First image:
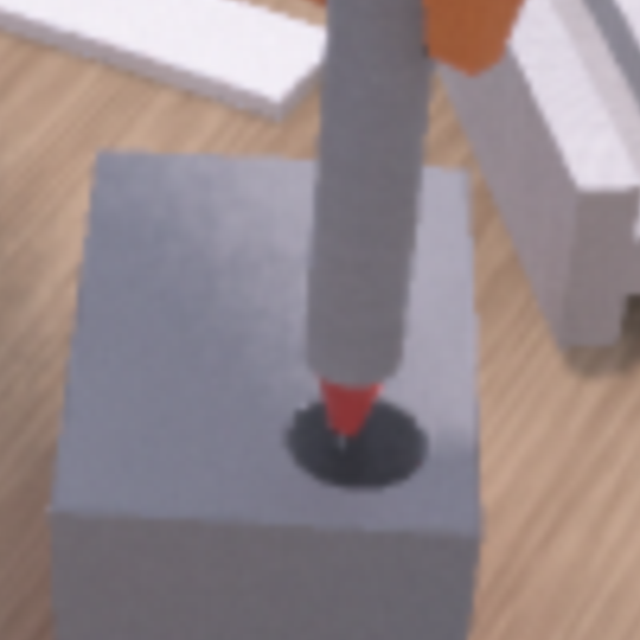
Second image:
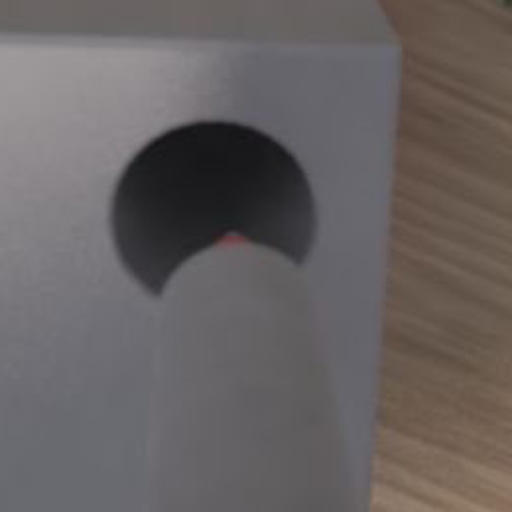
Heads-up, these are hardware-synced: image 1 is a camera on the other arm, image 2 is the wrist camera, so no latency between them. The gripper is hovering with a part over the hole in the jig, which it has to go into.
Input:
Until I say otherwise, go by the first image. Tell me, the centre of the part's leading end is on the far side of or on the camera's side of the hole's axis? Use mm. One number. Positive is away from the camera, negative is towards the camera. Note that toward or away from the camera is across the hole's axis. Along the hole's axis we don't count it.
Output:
-1.8
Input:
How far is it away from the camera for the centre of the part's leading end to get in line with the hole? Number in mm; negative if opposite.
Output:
+1.8
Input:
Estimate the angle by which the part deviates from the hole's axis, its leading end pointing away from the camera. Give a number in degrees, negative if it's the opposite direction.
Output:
+1
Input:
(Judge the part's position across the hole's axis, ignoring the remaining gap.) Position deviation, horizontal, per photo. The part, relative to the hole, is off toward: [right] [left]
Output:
Left
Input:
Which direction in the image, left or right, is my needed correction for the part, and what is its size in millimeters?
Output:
Right, 1.7 mm
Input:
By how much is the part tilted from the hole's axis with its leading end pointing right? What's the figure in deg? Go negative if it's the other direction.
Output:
-1
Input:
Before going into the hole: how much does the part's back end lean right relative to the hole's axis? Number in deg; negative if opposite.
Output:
+1
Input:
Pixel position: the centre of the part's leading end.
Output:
x=343, y=447
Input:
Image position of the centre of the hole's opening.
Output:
x=356, y=439
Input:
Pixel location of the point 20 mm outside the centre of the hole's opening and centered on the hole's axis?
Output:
x=365, y=325
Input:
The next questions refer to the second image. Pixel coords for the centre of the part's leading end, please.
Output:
x=232, y=238
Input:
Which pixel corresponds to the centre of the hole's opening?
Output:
x=214, y=219
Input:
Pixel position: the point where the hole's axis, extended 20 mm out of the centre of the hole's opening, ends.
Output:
x=213, y=319
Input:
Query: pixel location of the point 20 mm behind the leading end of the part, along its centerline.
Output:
x=239, y=338
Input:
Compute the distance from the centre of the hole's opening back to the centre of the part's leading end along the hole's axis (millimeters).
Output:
0.2
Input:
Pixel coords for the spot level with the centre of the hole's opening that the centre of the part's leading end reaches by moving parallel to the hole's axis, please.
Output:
x=232, y=237
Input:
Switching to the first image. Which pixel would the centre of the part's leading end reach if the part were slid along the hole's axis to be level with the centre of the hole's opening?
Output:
x=343, y=447
